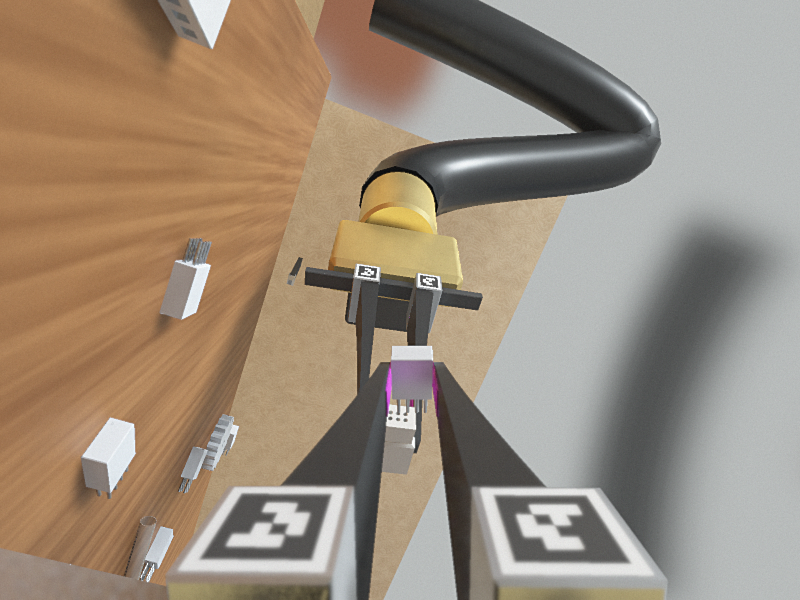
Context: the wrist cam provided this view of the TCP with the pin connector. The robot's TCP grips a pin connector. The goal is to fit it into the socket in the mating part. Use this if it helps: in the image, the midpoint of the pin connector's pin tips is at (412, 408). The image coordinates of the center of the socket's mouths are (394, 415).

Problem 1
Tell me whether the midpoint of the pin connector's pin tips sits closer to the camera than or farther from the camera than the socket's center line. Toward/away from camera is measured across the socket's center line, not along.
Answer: Closer
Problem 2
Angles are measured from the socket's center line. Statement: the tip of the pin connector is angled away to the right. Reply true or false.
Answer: true
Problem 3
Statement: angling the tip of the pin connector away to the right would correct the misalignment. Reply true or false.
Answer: false
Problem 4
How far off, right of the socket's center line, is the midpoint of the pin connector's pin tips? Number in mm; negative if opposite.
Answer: 7
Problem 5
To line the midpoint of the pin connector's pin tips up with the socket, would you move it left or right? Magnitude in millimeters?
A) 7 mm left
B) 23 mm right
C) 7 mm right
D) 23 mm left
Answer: A
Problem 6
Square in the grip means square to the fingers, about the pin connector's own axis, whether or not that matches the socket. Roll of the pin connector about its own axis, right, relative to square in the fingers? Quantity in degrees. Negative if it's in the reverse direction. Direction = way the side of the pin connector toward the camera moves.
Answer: 0
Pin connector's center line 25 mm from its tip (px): (411, 361)
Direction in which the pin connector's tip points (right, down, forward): [0.02, 0.83, 0.56]
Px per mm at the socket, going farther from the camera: 1.7
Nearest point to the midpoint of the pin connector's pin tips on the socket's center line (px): (402, 379)
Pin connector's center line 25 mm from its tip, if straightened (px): (424, 361)
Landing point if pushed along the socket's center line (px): (402, 445)
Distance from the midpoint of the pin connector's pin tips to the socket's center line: 16 mm
